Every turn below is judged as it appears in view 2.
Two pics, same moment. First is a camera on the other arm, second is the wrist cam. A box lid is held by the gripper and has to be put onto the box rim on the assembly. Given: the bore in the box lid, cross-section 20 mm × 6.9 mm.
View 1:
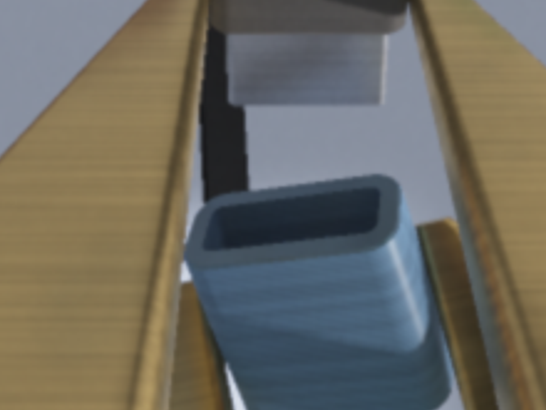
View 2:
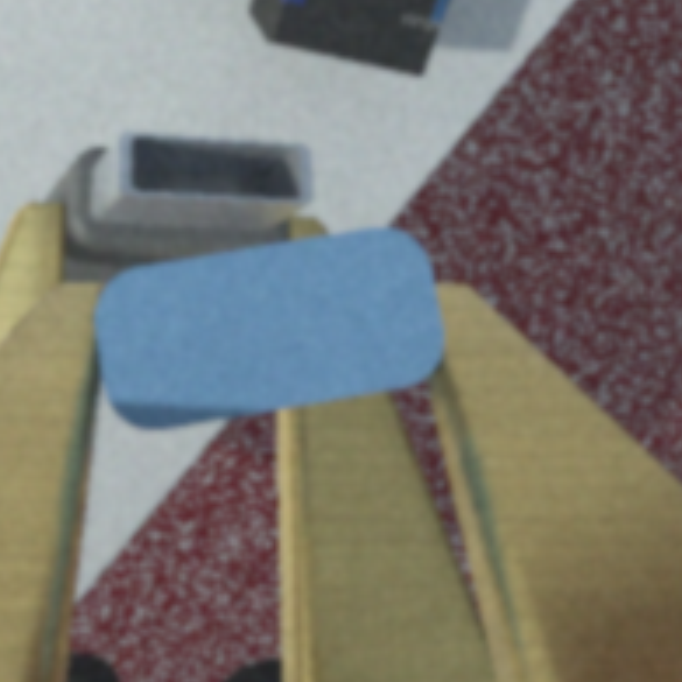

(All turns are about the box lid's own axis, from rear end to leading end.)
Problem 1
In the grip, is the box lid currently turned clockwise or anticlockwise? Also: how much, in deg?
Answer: anticlockwise, 9.8°
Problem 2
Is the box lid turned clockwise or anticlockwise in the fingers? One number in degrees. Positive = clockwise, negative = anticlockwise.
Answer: -9.8
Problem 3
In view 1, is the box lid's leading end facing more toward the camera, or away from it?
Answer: toward
